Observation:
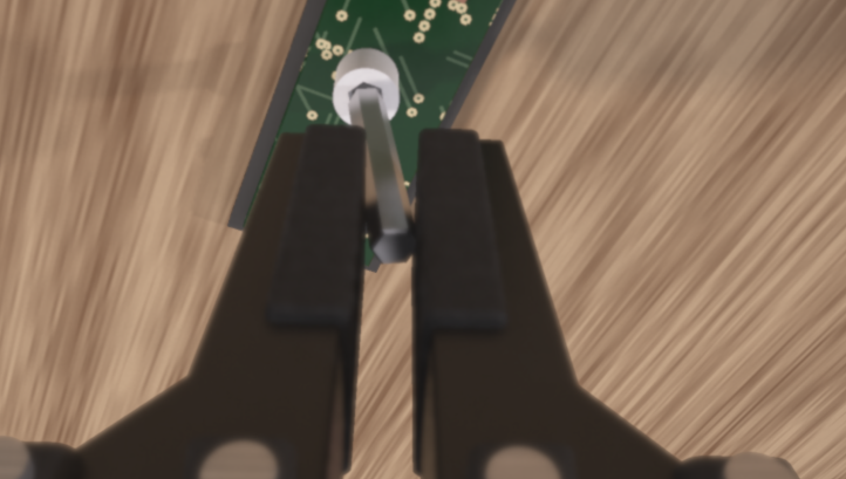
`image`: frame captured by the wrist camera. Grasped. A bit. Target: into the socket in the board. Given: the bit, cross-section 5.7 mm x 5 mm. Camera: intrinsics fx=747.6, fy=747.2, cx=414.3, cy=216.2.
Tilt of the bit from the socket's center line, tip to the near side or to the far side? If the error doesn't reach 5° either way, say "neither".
neither
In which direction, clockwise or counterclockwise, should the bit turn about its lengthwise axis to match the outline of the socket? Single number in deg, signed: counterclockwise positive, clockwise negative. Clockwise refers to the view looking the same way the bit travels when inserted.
-20.9
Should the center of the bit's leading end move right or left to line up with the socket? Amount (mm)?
0.0 mm
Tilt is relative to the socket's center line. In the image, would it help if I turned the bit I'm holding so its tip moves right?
Yes
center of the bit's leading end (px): (366, 102)
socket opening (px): (366, 99)
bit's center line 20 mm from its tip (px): (379, 171)
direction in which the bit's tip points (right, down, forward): [-0.14, -0.57, 0.81]
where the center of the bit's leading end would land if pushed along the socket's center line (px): (366, 98)
